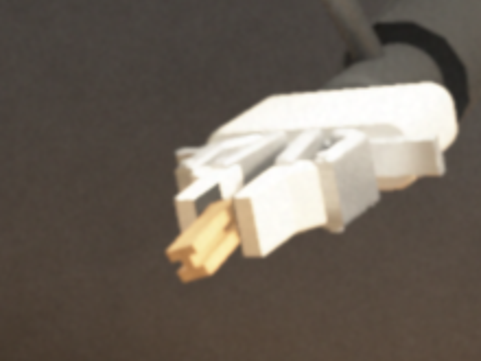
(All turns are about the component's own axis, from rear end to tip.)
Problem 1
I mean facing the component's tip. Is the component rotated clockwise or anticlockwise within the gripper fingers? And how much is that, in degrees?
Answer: anticlockwise, 16 deg

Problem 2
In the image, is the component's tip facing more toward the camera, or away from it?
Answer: toward
